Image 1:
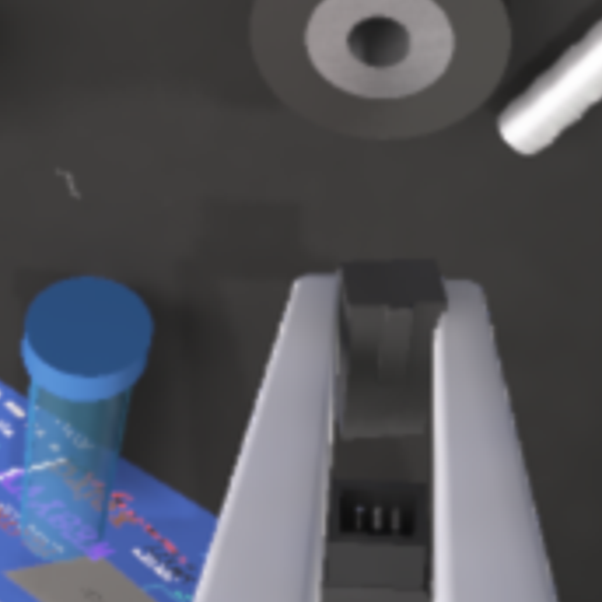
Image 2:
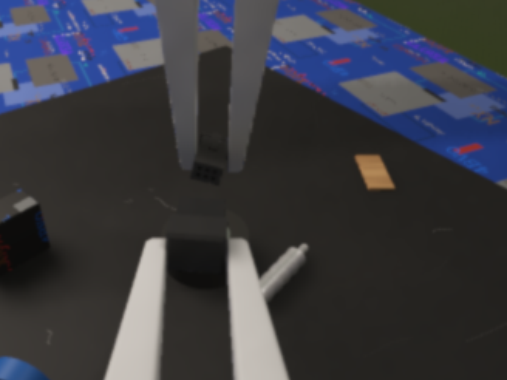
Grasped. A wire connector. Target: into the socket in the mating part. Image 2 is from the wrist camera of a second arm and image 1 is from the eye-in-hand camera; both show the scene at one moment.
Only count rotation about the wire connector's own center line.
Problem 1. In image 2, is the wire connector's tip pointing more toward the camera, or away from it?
toward
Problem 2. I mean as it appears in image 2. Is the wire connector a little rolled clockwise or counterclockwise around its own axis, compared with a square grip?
clockwise
